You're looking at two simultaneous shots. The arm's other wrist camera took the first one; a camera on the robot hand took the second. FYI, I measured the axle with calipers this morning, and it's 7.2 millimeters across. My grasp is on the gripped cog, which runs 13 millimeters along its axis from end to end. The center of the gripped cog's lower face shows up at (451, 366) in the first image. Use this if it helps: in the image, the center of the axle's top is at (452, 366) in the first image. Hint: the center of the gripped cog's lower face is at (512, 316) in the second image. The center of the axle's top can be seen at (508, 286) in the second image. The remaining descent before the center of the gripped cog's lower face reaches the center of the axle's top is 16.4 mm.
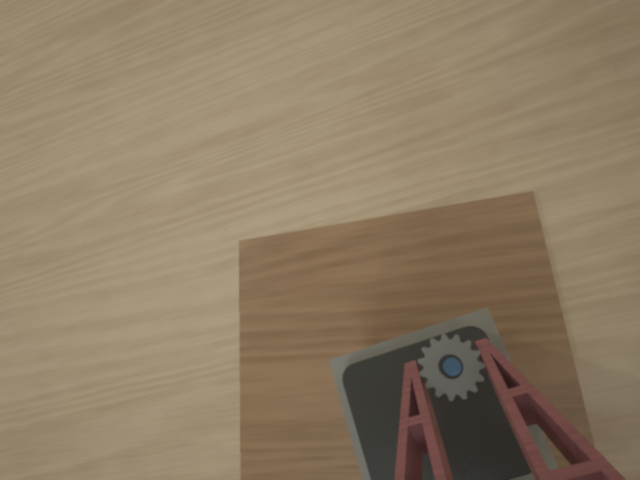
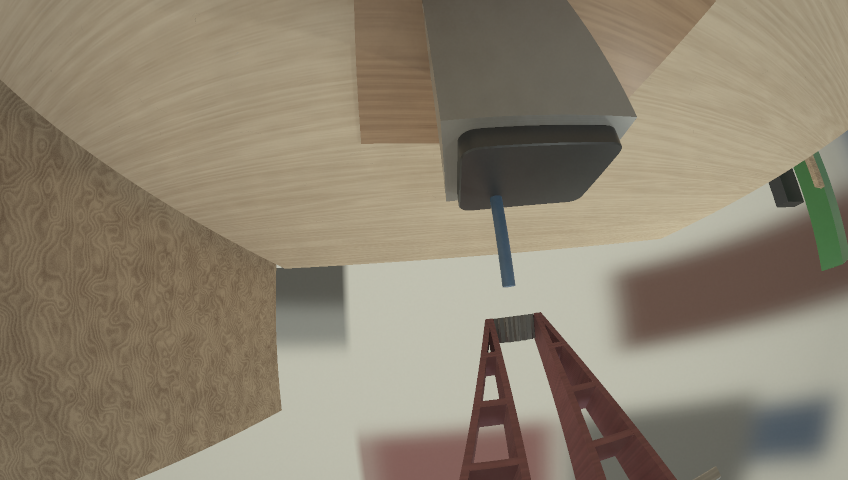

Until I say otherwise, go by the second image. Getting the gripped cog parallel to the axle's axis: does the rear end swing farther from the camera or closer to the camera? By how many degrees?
0 deg
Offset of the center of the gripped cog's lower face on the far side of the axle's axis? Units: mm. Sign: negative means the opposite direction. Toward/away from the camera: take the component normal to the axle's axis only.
0.0
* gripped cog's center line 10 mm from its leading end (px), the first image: (450, 366)
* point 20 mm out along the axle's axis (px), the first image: (451, 366)
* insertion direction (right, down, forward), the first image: [0.30, 0.27, 0.91]
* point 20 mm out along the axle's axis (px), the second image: (513, 323)
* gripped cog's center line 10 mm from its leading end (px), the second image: (514, 334)
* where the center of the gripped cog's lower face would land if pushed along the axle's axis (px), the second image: (508, 286)
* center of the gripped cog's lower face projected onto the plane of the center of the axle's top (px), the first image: (452, 366)
